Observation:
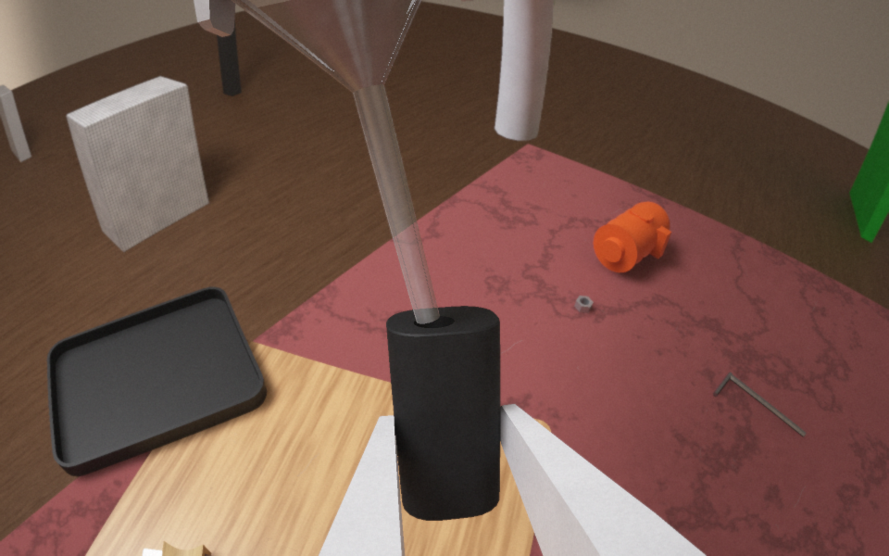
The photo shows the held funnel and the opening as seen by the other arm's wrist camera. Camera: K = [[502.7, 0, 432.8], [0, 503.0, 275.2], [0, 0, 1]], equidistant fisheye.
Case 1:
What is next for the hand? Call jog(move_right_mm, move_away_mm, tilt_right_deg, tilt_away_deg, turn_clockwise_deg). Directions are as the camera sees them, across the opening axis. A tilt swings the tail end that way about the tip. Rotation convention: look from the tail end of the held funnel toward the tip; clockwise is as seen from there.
jog(1.2, 2.3, 11, 2, 0)
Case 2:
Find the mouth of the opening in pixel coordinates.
(434, 321)
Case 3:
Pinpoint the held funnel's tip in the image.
(428, 319)
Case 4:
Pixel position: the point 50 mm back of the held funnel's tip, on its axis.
(367, 84)
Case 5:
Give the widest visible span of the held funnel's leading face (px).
24 px
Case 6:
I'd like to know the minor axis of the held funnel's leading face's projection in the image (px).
7 px
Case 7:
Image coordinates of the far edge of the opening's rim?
(433, 316)
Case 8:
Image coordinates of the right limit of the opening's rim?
(454, 320)
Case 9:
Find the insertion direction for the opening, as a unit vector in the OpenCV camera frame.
[0.05, 0.98, 0.21]
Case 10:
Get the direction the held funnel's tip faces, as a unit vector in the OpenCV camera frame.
[0.24, 0.94, 0.24]
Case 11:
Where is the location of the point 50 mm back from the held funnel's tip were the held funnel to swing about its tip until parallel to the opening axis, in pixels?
(415, 77)
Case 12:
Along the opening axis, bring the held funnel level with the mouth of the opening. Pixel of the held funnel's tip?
(428, 325)
